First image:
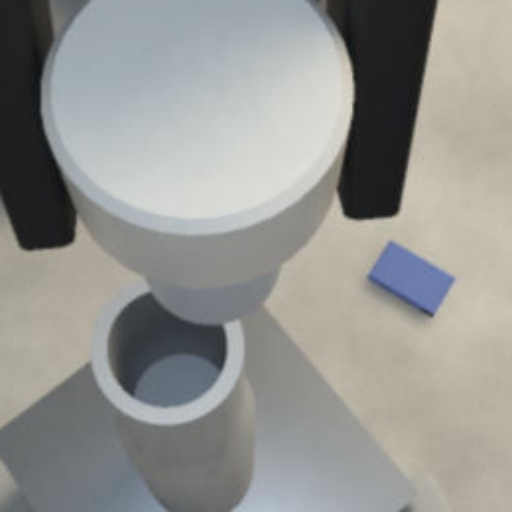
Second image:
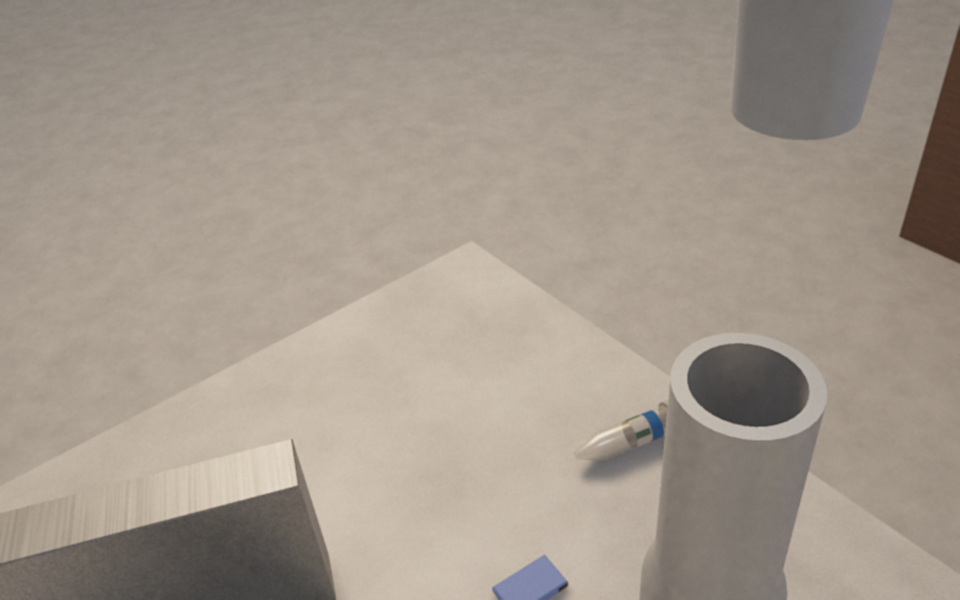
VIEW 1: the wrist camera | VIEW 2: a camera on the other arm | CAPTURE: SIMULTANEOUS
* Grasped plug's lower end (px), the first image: (211, 256)
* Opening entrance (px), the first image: (167, 346)
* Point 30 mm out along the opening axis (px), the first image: (152, 292)
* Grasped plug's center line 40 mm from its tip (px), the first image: (198, 112)
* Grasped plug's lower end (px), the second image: (794, 109)
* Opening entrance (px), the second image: (747, 382)
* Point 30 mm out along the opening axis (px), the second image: (774, 225)
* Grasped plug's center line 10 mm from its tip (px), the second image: (807, 36)
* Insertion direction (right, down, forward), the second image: [0.07, 0.77, 0.63]
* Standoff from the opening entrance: 43 mm
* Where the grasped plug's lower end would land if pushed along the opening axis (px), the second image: (753, 349)
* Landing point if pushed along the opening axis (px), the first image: (219, 343)
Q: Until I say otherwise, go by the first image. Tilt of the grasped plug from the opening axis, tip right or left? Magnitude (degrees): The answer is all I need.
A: 0°
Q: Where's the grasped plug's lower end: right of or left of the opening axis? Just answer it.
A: Right
